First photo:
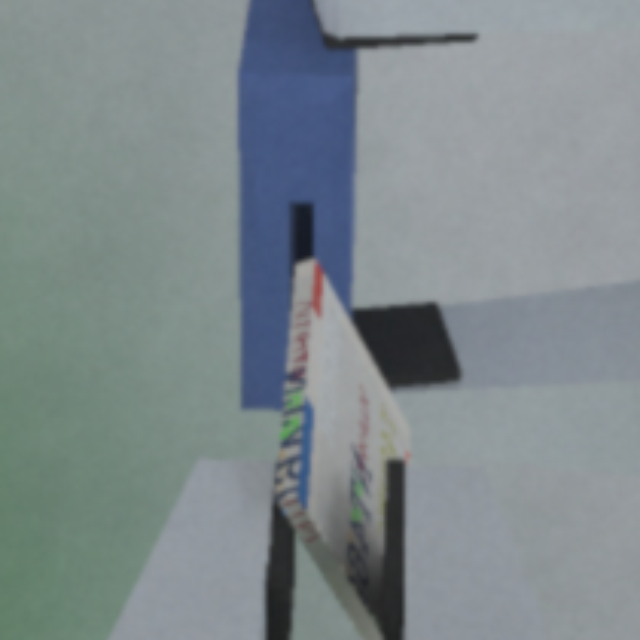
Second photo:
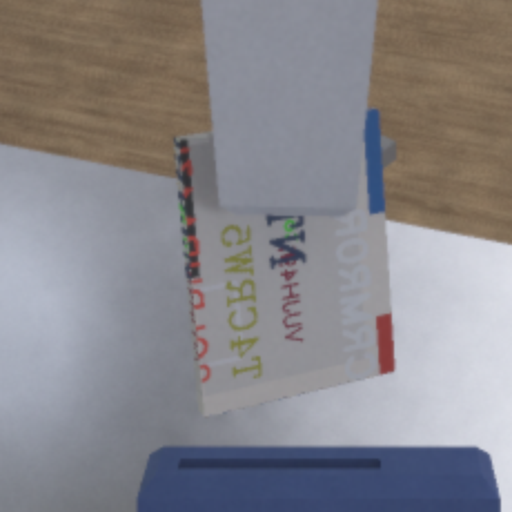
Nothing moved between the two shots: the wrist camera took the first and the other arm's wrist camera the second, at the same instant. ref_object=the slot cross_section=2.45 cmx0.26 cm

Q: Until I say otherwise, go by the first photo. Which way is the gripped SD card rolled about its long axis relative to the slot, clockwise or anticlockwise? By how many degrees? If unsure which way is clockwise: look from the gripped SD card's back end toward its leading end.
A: Anticlockwise, 25 degrees
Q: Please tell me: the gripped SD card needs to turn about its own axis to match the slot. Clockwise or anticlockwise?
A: Clockwise
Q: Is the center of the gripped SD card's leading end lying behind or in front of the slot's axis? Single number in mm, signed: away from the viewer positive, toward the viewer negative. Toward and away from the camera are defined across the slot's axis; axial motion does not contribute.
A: -3
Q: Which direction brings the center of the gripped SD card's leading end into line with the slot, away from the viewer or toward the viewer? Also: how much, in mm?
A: Away, 3 mm
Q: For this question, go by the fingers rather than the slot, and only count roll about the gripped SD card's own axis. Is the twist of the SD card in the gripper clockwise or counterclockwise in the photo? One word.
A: counterclockwise
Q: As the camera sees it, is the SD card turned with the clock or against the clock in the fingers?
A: against
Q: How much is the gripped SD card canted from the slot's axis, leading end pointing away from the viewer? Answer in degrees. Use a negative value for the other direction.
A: -4
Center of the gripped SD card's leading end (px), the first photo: (354, 347)
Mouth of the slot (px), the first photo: (301, 298)
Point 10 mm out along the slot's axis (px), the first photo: (297, 355)
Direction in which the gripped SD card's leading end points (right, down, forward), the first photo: [0.02, -0.48, 0.88]
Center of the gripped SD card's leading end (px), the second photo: (299, 391)
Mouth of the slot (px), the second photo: (279, 463)
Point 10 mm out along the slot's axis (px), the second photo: (279, 386)
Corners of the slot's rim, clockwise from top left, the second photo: (180, 458), (379, 458), (380, 468), (178, 468)
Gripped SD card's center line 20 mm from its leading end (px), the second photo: (286, 225)
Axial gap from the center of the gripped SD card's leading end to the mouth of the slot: 12 mm
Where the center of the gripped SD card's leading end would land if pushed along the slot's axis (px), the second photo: (299, 485)
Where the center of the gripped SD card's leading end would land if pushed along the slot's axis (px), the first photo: (356, 279)
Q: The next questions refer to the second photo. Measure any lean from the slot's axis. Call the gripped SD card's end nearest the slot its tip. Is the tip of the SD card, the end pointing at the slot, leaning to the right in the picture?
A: Yes
